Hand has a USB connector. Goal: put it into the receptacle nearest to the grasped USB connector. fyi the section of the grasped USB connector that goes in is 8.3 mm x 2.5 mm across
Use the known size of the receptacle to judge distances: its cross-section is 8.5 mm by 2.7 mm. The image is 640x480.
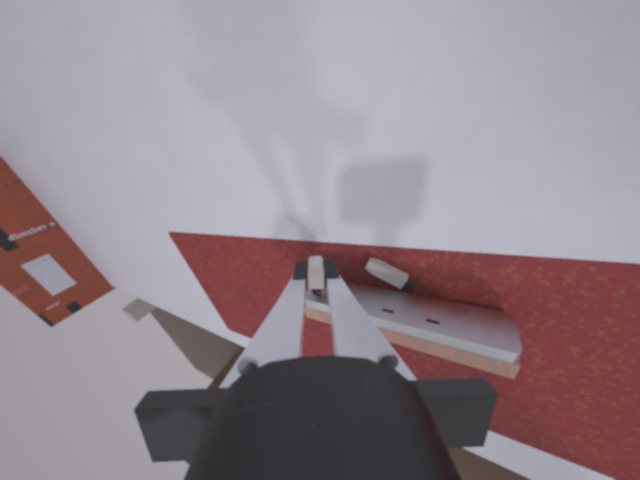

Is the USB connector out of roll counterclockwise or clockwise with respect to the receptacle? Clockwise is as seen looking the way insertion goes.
Counterclockwise

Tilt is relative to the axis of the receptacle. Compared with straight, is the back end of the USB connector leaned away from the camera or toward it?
Toward the camera

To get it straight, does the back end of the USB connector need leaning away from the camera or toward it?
Away from the camera

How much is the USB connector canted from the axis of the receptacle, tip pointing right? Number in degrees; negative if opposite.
-8

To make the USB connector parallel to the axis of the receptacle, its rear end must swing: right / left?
Left

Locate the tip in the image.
(316, 291)

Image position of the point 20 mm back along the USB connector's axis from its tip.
(316, 274)

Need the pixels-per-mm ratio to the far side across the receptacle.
0.8

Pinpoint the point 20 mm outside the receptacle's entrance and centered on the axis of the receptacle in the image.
(312, 275)

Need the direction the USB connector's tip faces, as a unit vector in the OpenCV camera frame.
[0.01, 0.77, 0.63]

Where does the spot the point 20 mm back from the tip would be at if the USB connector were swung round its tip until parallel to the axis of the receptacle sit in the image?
(311, 272)

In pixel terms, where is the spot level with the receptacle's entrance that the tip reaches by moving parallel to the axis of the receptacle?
(316, 293)
